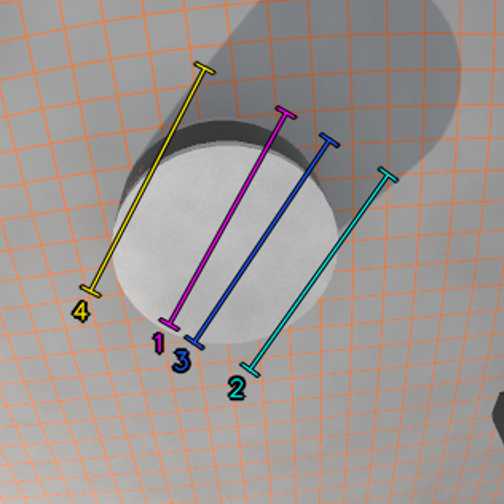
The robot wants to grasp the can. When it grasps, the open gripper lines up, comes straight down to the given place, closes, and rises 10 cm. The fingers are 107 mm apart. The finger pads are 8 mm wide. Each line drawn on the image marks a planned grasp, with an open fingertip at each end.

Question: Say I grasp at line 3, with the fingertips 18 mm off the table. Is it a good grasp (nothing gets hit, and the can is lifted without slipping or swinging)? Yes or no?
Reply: Yes
